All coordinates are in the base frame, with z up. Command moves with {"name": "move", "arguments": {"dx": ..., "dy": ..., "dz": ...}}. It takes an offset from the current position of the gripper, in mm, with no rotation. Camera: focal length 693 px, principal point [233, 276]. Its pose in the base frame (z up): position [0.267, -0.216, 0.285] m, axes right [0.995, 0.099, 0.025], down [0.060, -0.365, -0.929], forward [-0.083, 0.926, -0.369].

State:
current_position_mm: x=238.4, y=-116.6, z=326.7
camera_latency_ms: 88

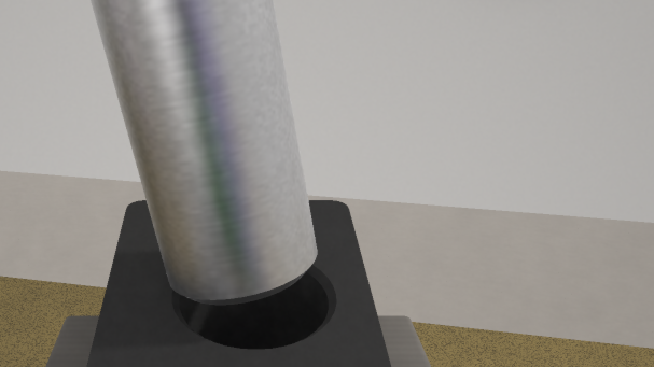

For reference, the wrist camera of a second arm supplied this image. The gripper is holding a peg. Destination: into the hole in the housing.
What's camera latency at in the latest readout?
88 ms
